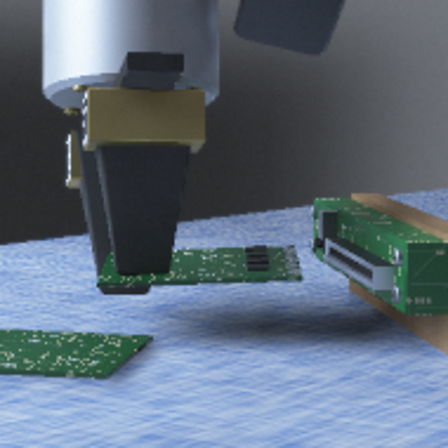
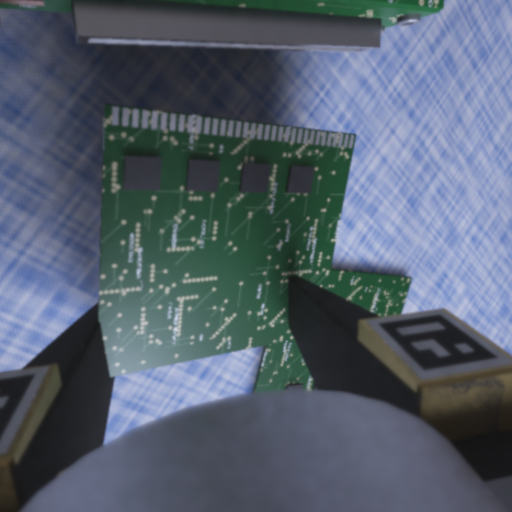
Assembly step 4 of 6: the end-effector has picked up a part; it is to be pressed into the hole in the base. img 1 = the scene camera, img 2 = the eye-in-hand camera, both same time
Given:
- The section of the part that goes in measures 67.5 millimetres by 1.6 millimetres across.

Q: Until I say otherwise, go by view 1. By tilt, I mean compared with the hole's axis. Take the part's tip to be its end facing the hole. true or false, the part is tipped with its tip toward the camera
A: true
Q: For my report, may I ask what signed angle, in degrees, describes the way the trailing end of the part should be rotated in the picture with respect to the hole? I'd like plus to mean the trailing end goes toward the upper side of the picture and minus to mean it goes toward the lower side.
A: +2°
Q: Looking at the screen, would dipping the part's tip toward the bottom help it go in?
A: Yes
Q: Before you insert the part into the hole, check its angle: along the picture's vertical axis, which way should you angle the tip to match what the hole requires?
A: Down
